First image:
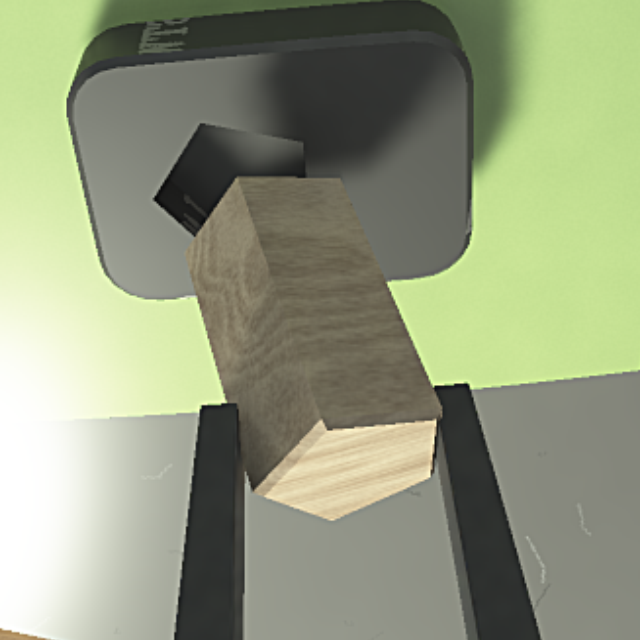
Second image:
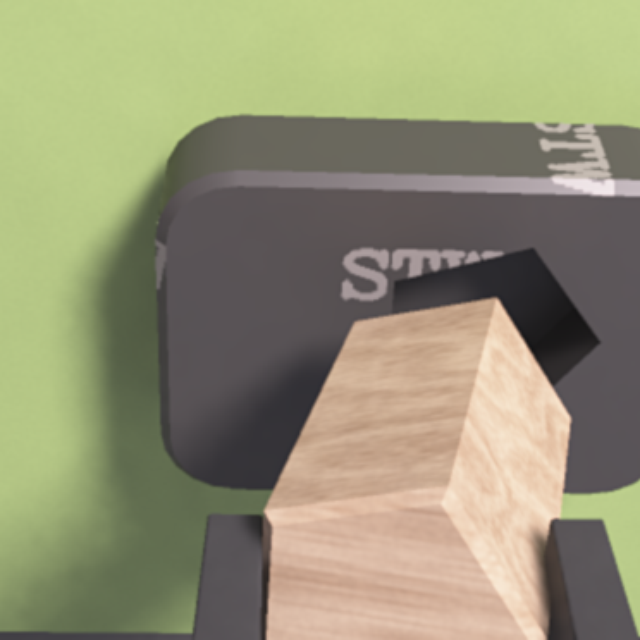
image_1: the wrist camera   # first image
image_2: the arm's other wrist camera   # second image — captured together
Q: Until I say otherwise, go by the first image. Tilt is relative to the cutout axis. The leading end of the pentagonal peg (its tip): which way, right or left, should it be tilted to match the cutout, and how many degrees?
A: Right, 14°
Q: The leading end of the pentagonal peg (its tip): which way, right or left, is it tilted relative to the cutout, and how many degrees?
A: Left, 14°
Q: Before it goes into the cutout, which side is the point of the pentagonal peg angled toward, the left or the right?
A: It's angled toward the left.
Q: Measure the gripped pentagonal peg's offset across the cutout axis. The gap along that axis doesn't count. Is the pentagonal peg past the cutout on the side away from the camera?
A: No
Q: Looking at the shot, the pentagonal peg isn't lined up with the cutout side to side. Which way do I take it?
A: Left
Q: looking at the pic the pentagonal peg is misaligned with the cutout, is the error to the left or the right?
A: to the right
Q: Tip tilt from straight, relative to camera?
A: 11° toward the camera.
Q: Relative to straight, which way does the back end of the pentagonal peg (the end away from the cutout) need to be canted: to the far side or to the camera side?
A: Camera side
